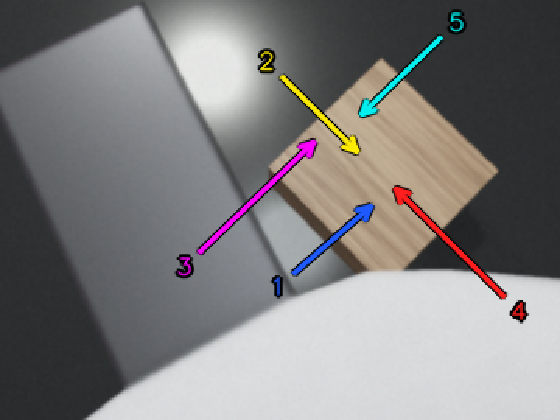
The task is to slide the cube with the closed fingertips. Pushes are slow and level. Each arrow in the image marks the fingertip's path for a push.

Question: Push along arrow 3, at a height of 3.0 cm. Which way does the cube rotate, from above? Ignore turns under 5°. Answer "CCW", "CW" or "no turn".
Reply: CW
